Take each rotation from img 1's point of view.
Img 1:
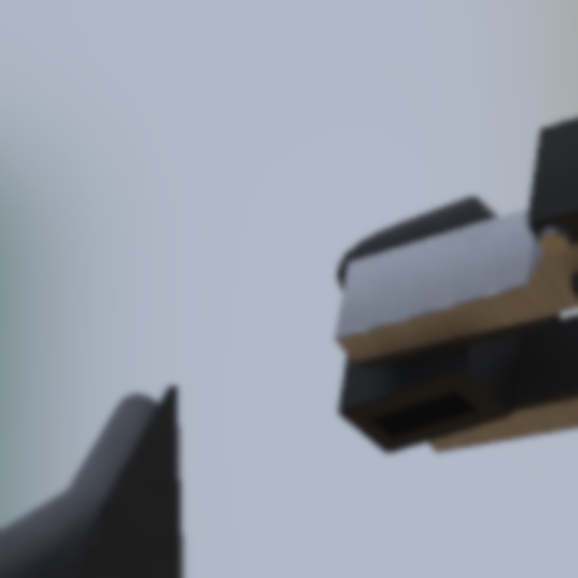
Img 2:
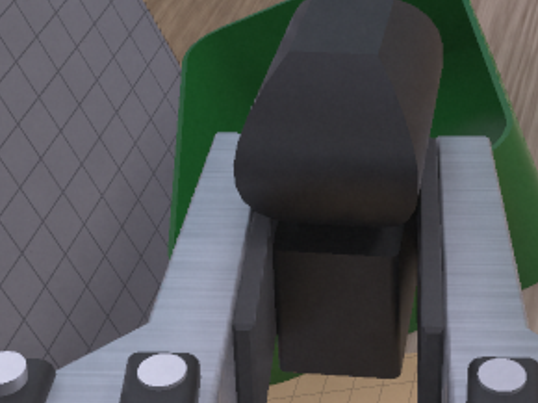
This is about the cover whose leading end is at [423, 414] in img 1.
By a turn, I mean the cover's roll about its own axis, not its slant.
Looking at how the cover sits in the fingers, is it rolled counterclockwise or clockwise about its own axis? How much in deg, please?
6° counterclockwise
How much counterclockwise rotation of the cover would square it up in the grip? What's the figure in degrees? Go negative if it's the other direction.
-6
